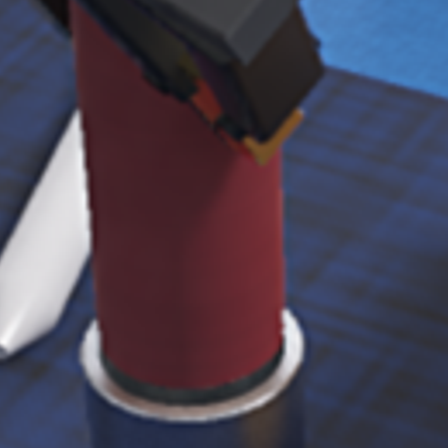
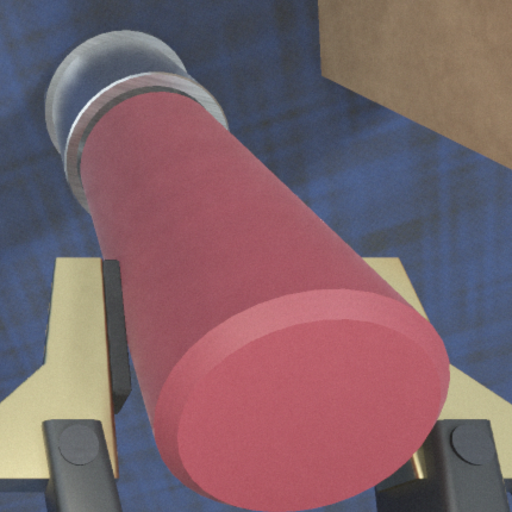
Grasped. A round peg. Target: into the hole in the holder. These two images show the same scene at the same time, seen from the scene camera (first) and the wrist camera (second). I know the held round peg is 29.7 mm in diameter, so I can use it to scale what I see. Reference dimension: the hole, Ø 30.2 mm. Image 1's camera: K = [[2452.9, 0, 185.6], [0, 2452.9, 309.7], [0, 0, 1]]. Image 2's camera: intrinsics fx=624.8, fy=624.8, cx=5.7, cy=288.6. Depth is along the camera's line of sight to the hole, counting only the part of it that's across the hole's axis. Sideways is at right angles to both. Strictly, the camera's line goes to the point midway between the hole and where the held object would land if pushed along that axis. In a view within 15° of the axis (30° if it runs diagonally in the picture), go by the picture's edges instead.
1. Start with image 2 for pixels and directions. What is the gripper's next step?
It's lined up and straight, so slide it straight in.
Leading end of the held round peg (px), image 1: (191, 337)
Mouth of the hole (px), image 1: (192, 345)
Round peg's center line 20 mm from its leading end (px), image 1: (186, 236)
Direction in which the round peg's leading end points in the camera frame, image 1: [0.04, 0.78, 0.62]
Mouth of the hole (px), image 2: (147, 157)
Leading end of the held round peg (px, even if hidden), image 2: (149, 161)
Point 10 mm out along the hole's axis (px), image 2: (156, 174)
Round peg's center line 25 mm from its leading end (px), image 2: (177, 207)
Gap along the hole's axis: 2 mm
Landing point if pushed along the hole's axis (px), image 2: (147, 158)
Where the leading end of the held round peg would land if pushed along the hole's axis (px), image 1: (192, 346)
